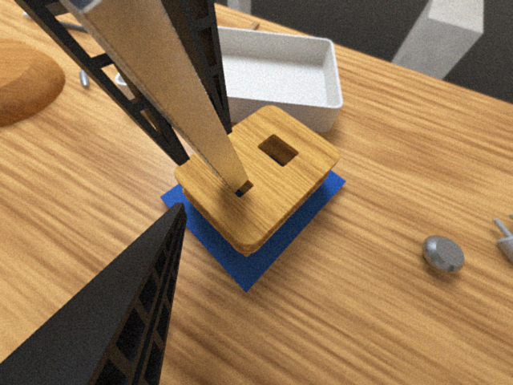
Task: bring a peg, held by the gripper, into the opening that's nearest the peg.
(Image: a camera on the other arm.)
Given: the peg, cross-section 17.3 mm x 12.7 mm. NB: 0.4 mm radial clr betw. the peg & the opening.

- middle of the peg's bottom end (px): [232, 176]
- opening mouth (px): [237, 182]
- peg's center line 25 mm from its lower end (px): [219, 158]
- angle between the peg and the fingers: 32°
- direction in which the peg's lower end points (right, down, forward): [0.14, 0.29, 0.95]
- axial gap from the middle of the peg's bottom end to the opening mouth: 8.2 mm
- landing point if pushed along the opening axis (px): [232, 183]

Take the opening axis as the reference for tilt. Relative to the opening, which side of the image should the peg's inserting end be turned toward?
Left

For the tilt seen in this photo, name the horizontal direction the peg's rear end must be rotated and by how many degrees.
Right, 12°

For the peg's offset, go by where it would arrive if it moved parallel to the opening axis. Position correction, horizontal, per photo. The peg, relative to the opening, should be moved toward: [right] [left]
Right

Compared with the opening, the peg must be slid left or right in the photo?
Right

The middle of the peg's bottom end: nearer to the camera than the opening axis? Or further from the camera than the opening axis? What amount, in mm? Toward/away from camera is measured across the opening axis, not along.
0.5 mm nearer

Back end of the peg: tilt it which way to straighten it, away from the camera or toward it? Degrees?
Away from the camera, 10°

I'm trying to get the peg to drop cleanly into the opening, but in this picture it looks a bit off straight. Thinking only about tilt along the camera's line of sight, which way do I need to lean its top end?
Away from the camera
